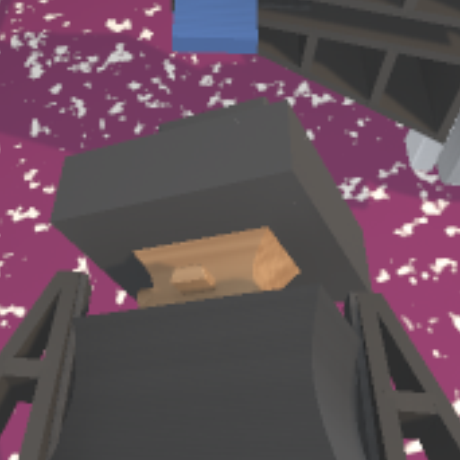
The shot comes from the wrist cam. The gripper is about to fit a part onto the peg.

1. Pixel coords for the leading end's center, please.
x=219, y=123

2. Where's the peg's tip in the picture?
x=214, y=45

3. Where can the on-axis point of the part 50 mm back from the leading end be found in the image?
x=211, y=414

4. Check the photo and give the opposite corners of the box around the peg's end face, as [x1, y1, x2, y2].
[171, 36, 257, 53]

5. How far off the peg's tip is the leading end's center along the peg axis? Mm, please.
17 mm

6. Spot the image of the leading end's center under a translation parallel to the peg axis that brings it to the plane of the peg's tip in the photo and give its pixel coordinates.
x=220, y=61

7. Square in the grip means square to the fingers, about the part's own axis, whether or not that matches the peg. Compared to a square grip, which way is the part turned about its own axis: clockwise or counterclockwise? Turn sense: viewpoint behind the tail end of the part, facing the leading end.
counterclockwise

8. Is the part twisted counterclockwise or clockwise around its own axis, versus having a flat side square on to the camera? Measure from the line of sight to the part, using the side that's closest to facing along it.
counterclockwise

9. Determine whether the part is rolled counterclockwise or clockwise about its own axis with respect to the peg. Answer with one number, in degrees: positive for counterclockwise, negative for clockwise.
25.3

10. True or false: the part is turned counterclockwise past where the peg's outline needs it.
True

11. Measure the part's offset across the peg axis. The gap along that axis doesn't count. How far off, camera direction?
5 mm too far from the camera.

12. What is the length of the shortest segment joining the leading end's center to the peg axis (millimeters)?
5 mm
